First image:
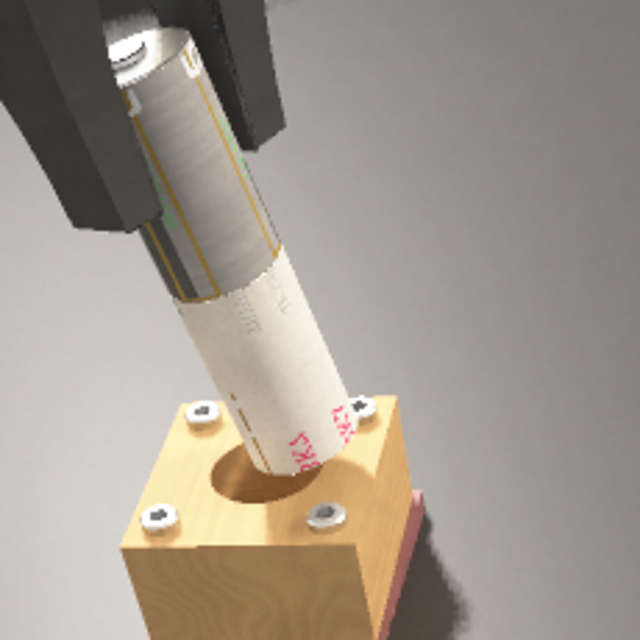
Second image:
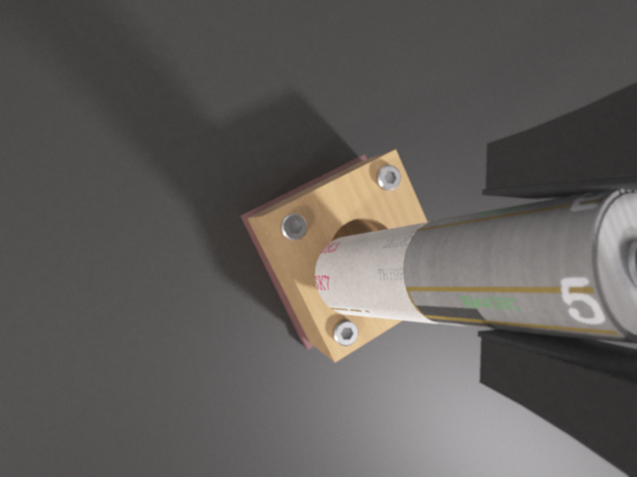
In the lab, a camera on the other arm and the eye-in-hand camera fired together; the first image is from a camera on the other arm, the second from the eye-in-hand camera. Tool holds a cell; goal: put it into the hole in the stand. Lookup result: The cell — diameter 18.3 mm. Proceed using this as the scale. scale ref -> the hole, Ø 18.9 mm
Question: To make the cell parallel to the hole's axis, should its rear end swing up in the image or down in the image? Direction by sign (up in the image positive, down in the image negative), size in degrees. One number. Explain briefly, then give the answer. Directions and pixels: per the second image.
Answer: Tip at (348,275)
50 mm back along its center line: (529,268)
If it were straight, that would be at (485,310)
The difference has a component of 50.6 px up in the image
At about 7.17 px/mm, that's 50.6 / 7.17 = 7.1 mm
Its rear end leans asin(7.1 / 50) = 8° that way, so its tip points down in the image
Answer: -8
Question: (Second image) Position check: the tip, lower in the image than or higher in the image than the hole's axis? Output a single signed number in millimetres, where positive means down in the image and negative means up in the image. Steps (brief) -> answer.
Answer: Tip at (348,275), hole at (364,255)
Gap along the axis ≈ 4.5 mm
Pushed straight in, it lands at (341,273)
Its miss has a component of 22.0 px down in the image
Scale that way ≈ 4.03 px/mm
Offset = 22.0 / 4.03 = 5.5 mm
Answer: +5.5
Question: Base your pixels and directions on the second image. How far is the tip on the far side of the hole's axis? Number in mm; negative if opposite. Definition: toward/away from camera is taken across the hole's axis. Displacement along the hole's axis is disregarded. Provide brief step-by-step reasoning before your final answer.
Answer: The second image: tip at (348,275), hole at (364,255)
The first image: tip at (305,440), hole at (266,468)
Let g be the gap along the axis, d the offset away from the second image's camera, and s the offset downward in the second image
s ≈ 5.5 mm
In the second image it looks -3.0 mm out along the axis: 0.4 g + 0.91 d - 0.05 s = -3.0
In the first image it looks 3.0 mm out along the axis: 0.83 g + 0.48 d + 0.29 s = 3.0
Solving: g = 4.6 mm, d = -5.0 mm
Answer: -5.0
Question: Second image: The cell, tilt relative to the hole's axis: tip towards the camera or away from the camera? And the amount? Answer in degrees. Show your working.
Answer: Tip at (348,275)
50 mm back along its center line: (529,268)
If it were straight, that would be at (485,310)
The difference has a component of 41.2 px away from the camera
At about 5.9 px/mm, that's 41.2 / 5.9 = 7.0 mm
Its rear end leans asin(7.0 / 50) = 8° that way, so its tip points towards the camera
Answer: Towards, 8°
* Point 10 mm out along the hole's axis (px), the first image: (254,417)
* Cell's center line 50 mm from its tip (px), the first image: (174,159)
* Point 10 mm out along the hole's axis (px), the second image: (381,258)
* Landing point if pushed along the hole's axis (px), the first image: (310,463)
